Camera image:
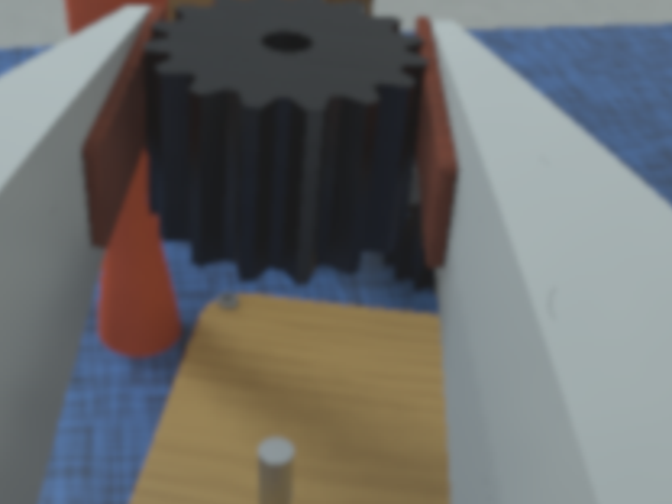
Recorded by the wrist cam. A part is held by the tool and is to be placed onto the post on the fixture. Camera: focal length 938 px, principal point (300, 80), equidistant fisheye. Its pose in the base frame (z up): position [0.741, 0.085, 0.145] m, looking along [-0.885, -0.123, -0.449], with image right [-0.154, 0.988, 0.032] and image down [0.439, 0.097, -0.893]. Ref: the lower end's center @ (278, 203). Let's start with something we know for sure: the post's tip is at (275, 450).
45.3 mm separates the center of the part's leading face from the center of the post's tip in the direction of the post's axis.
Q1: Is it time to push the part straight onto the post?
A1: No. Move the part 1 mm to the right and 3 mm toward the viewer. Then push it straight on.
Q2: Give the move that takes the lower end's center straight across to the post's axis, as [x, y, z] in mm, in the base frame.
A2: [3.3, 1.0, 0.0]
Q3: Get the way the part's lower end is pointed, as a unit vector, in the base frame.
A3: [0.00, -0.03, -1.00]
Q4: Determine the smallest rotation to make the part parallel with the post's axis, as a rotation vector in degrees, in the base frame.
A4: [1, 0, 0]
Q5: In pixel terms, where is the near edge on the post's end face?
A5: (275, 463)
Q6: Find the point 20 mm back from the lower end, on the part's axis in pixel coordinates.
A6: (285, 66)
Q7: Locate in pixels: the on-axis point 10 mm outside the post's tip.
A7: (276, 408)
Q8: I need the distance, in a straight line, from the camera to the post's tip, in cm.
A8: 15.1 cm
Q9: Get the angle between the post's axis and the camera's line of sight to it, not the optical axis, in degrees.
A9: 40.7°
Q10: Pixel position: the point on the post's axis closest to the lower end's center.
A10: (281, 218)
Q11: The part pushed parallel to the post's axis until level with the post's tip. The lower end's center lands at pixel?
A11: (273, 434)
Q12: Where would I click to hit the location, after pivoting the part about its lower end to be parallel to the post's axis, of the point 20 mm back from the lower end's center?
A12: (281, 66)
